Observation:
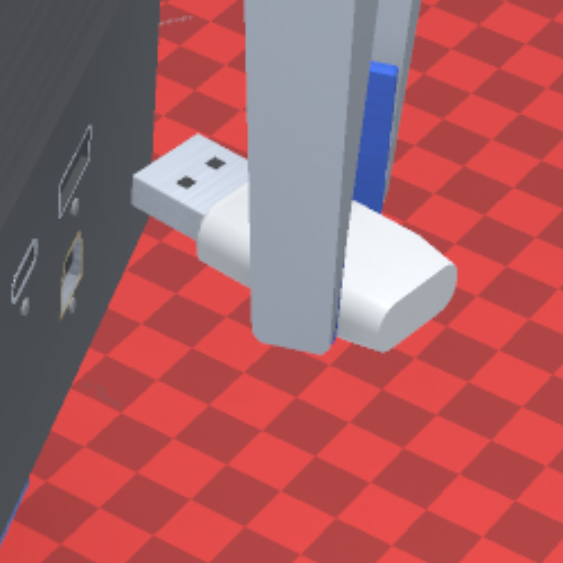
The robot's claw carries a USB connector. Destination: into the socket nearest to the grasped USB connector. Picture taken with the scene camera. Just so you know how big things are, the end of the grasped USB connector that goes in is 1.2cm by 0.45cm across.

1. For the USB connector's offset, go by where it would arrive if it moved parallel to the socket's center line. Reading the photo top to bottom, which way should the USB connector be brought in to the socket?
Toward the bottom
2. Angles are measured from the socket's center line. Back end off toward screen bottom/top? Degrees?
Toward screen bottom, 15°
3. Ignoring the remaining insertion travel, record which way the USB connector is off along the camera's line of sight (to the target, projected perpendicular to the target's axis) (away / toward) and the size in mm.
Away, 3.0 mm
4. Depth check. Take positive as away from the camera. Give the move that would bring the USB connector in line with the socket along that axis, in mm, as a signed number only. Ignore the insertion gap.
-3.0
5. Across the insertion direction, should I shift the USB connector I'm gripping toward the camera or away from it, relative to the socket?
I should shift it toward the camera.
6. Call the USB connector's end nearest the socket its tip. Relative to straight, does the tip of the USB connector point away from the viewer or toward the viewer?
away
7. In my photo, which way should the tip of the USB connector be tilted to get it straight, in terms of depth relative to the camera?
Toward the camera
